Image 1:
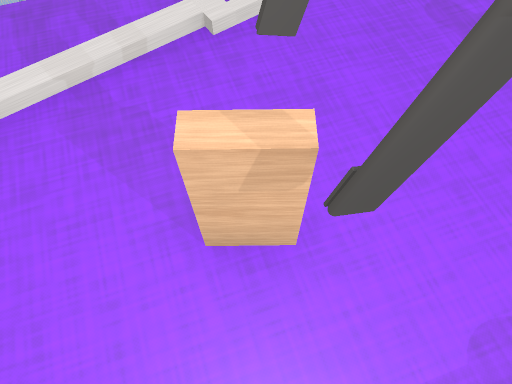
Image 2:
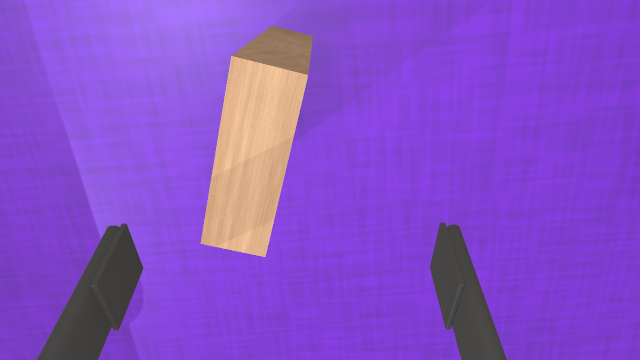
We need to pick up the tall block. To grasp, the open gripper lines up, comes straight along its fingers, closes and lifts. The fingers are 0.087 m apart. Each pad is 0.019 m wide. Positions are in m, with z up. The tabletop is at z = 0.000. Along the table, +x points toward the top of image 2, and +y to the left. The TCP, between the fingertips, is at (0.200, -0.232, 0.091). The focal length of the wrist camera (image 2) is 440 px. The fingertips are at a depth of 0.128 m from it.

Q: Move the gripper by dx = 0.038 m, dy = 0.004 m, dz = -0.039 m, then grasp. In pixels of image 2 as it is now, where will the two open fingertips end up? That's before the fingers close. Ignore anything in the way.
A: (148, 87) and (406, 86)

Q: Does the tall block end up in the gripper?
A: Yes.
